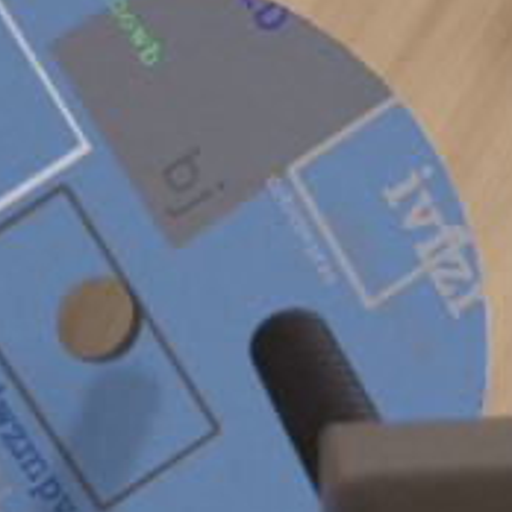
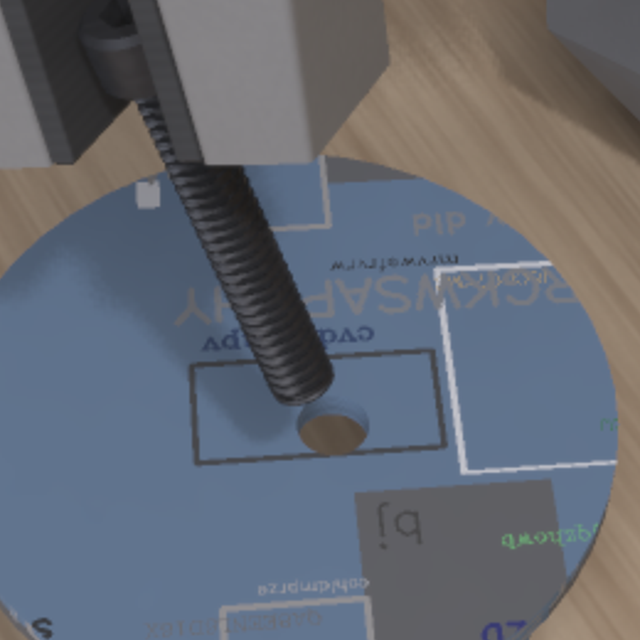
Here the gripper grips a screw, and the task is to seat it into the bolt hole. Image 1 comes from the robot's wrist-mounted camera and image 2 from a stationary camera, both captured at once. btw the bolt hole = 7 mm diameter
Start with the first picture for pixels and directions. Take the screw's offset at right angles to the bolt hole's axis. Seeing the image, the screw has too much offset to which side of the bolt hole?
The right
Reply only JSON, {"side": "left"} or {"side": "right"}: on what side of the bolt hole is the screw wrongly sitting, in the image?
{"side": "right"}
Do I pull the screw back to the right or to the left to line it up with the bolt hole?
left
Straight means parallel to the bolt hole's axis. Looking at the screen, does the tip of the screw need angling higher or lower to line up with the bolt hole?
Lower
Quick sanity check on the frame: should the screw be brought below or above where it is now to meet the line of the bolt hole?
Below
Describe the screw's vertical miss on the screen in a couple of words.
Too far up
